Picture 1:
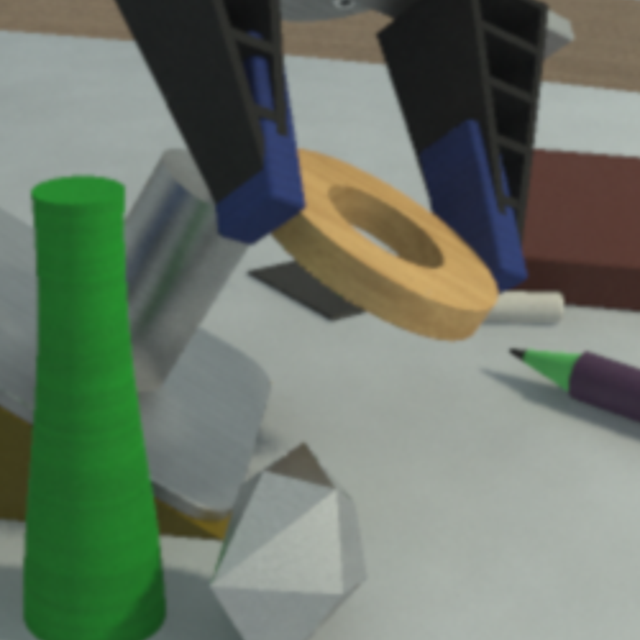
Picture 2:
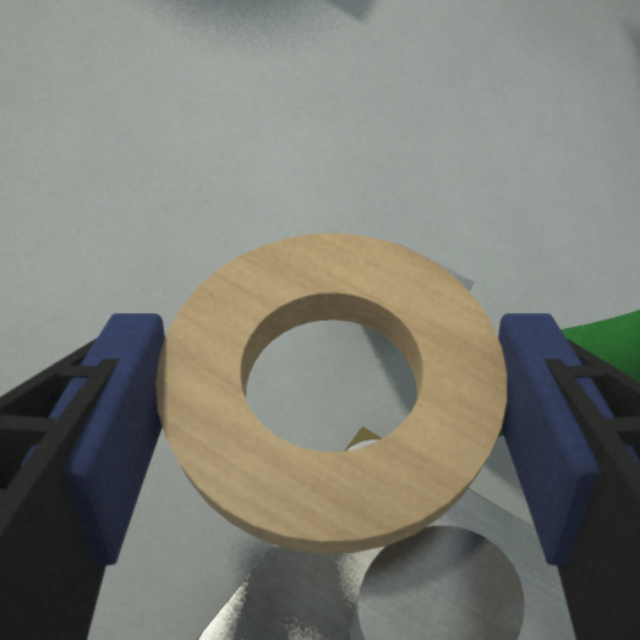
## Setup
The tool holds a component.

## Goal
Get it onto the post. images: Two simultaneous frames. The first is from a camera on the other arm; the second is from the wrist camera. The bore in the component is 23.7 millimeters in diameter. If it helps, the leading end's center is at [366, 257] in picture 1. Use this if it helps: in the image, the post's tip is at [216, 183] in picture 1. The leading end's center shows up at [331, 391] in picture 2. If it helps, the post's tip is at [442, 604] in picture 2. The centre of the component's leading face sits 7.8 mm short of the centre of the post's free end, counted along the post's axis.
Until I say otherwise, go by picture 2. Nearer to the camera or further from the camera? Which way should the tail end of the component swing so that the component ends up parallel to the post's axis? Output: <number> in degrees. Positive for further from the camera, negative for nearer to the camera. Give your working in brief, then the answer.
If it were straight, the component would be seen about 28° from end-on
It's seen about 28° from end-on
Its tail end leans 28 - 28 = 0°
=> 0
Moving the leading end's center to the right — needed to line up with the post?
yes
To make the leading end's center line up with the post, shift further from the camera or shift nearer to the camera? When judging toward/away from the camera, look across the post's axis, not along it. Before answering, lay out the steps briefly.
Picture 2: leading end at [331, 391], post at [442, 604]
Picture 1: leading end at [366, 257], post at [216, 183]
Let g be the gap along the axis, d the offset away from picture 2's camera, and s the offset to the right in picture 2
s ≈ -21.7 mm
In picture 2 it looks 9.0 mm out along the axis: 0.22 g + 0.81 d + 0.54 s = 9.0
In picture 1 it looks 2.6 mm out along the axis: 0.94 g - 0.31 d - 0.12 s = 2.6
Solving: g = 7.7 mm, d = 23.5 mm
=> nearer
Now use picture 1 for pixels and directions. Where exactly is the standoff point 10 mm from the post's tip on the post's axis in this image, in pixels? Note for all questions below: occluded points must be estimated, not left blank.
[242, 139]
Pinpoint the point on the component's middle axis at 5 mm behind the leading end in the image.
[381, 234]
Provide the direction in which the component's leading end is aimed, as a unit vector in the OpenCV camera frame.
[-0.46, 0.80, 0.39]
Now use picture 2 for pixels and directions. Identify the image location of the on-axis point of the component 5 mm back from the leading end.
[331, 373]
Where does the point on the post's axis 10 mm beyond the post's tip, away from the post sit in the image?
[456, 592]
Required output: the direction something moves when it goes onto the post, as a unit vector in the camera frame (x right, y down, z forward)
[0.00, 0.57, 0.82]
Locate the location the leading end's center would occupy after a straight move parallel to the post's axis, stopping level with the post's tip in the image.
[331, 415]
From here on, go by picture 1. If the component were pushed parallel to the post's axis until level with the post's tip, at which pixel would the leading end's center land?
[342, 292]
